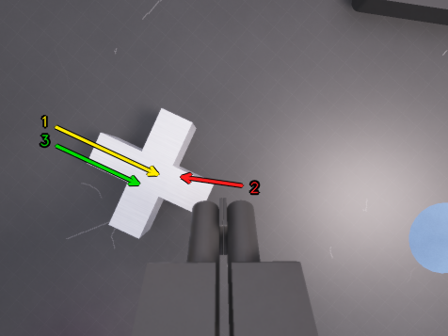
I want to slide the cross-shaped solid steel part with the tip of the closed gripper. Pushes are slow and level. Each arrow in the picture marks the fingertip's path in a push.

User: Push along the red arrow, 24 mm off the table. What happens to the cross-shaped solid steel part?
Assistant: It slides along with almost no turn.
